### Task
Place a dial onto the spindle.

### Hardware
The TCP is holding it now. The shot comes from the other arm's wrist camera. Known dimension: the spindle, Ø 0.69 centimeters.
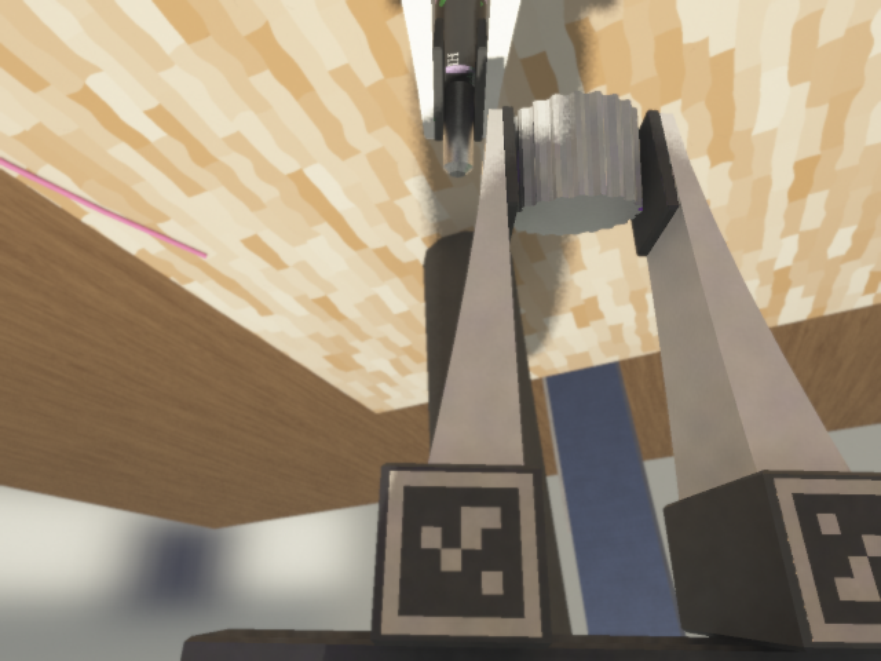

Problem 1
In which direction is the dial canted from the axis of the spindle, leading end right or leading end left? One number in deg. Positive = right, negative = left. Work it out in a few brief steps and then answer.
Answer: Leading end at (569, 125)
10 mm back along its center line: (572, 179)
If it were straight, that would be at (570, 179)
The difference has a component of 2.3 px right
At about 5.82 px/mm, that's 2.3 / 5.82 = 0.4 mm
Its rear end leans asin(0.4 / 10) = 2° that way, so its leading end points left
Answer: -2

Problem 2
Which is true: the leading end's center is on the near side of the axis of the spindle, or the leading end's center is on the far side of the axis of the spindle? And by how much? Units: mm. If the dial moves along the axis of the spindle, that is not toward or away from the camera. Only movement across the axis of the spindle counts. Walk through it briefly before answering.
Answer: Leading end at (569, 125), spindle at (457, 174)
Gap along the axis ≈ 2.1 mm
Pushed straight on, it lands at (569, 113)
Its miss has a component of 55.9 px to the near side
Scale that way ≈ 2.15 px/mm
Offset = 55.9 / 2.15 = 26.0 mm
Answer: near side, 26.0 mm
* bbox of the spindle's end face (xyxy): [449, 170, 466, 177]
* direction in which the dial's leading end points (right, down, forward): [-0.02, -0.99, 0.10]
